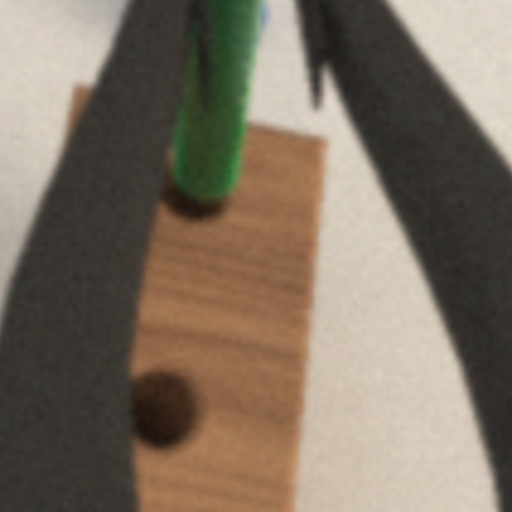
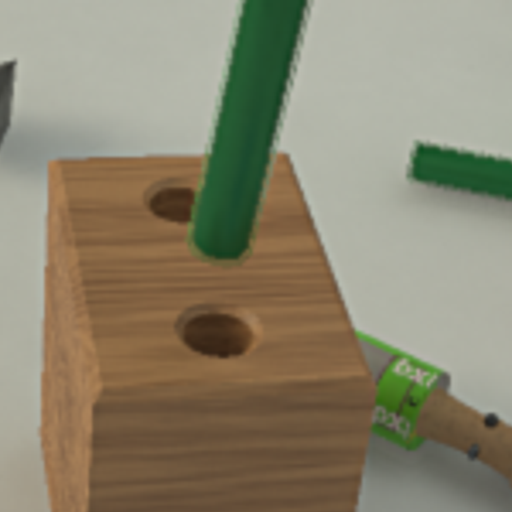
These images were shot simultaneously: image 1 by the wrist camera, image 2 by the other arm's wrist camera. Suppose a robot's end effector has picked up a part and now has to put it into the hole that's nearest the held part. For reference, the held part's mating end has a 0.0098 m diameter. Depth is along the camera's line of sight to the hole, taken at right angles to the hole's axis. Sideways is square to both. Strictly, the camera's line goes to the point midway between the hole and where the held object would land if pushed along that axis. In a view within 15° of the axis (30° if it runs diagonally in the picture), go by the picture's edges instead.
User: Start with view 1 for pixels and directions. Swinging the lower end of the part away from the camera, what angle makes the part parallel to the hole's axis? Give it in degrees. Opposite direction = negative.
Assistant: -3

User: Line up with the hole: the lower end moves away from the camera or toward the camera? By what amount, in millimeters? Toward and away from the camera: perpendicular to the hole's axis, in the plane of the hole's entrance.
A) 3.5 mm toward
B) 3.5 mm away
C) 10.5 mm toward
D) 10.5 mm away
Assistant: B

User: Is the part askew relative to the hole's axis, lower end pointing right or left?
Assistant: right

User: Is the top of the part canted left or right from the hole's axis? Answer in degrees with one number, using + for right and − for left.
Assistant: -6
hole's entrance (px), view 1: (193, 184)
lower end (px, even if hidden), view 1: (206, 172)
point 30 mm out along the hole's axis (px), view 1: (227, 90)
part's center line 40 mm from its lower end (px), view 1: (220, 35)
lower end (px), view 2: (218, 250)
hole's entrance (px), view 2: (219, 329)
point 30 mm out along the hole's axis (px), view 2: (236, 160)
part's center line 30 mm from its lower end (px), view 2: (259, 70)
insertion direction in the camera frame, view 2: [-0.08, 0.81, 0.58]
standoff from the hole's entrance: 11.9 mm
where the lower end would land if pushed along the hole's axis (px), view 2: (211, 314)
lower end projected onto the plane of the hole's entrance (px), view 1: (192, 207)

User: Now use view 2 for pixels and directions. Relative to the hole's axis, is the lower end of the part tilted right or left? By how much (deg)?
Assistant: left, 6°

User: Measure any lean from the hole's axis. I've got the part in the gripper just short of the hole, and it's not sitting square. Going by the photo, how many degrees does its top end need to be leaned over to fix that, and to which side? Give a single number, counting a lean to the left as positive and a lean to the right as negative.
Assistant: 6°
